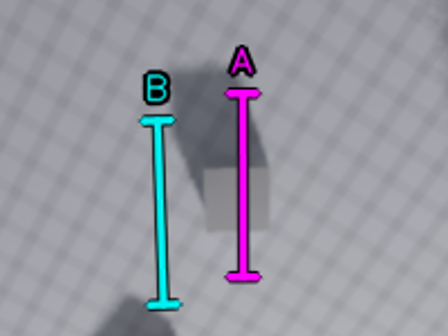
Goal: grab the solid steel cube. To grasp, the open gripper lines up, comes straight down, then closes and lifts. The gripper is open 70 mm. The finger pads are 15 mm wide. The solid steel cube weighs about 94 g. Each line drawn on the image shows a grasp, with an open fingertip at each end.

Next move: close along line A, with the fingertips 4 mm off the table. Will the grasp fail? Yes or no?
No
